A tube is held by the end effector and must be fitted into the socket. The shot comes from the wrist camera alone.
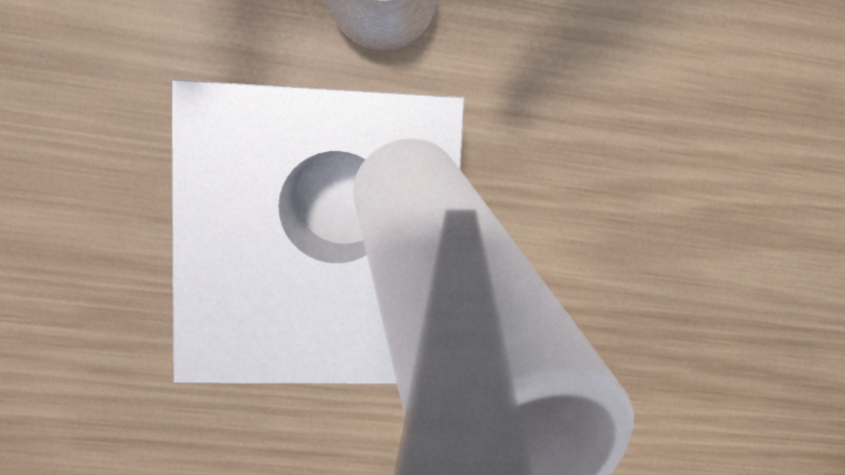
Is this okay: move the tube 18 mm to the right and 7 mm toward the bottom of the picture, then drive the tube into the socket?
Not yet. That move goes the wrong way. Tilt the tube's tail end 9° to the left and 19° toward the top of the picture, pivoting on its tip. Shift the tube 18 mm to the left and 7 mm toward the bottom of the picture. Then guide it straight in.
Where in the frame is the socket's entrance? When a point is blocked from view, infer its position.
[336, 207]
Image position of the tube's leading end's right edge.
[459, 185]
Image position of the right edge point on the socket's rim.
[393, 207]
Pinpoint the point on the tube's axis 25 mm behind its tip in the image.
[434, 246]
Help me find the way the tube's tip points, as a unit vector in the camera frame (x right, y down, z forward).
[-0.24, -0.43, 0.87]
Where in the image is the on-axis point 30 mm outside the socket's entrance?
[322, 227]
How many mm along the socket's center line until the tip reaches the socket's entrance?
Hard to tell when looking along the axis: roughly 9 to 24 mm. A side view would settle it.
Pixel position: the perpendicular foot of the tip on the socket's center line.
[328, 219]
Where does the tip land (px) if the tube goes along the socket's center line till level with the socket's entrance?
[404, 182]
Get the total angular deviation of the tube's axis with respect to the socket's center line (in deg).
21
